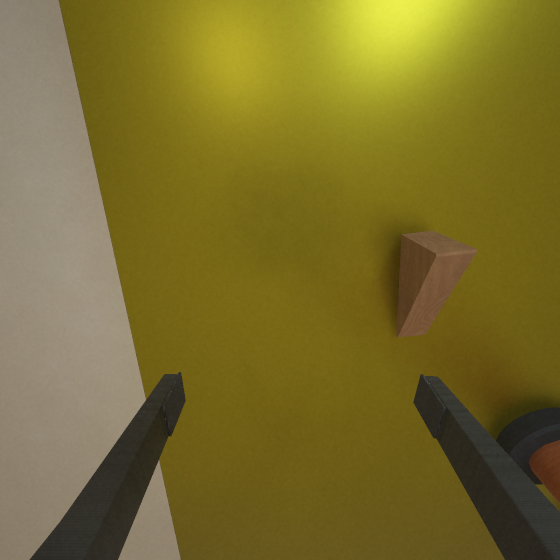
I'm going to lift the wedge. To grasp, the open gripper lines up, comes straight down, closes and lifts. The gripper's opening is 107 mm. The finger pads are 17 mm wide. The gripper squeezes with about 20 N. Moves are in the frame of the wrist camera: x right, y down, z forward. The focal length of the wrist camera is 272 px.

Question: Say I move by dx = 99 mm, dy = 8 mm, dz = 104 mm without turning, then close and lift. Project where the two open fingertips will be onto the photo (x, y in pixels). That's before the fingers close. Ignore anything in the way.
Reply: (344, 347) and (472, 348)

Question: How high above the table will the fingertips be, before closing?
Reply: 11 mm

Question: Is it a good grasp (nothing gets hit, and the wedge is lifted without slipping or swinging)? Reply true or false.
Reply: false
